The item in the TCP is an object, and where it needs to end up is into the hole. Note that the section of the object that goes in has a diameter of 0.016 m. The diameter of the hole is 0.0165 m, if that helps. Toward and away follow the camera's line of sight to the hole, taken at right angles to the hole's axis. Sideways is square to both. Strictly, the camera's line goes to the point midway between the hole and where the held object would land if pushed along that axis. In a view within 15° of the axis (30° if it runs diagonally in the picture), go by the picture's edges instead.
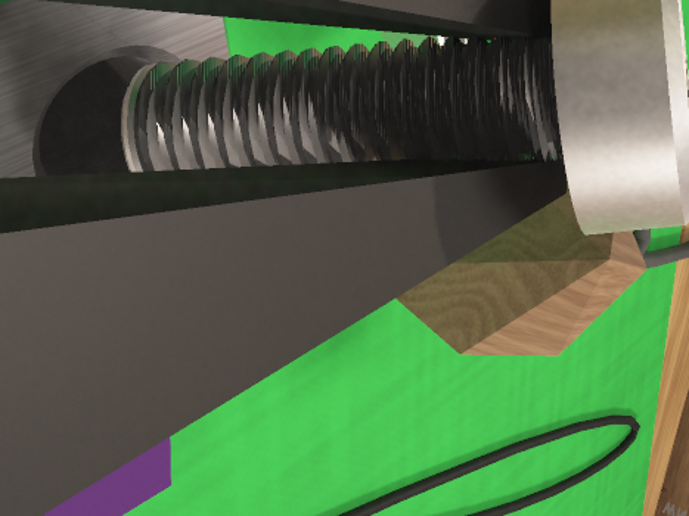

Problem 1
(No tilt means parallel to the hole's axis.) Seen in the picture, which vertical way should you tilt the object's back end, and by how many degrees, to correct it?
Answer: Down, 29°
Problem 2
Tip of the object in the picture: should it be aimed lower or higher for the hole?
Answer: higher
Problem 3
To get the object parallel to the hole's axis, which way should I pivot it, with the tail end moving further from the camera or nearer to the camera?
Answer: nearer
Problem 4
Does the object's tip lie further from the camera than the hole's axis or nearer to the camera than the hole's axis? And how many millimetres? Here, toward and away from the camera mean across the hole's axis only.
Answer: 0.9 mm nearer
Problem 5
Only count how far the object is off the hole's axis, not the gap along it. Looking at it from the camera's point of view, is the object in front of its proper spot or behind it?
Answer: front
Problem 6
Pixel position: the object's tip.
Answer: [158, 134]
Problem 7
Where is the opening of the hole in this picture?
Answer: [124, 132]
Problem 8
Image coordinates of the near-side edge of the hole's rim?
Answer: [62, 105]
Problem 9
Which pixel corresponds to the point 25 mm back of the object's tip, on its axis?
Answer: [391, 112]
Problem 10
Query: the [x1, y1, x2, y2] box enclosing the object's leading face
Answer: [120, 67, 191, 201]
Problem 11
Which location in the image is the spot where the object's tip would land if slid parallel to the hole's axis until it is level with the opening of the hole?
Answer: [124, 119]
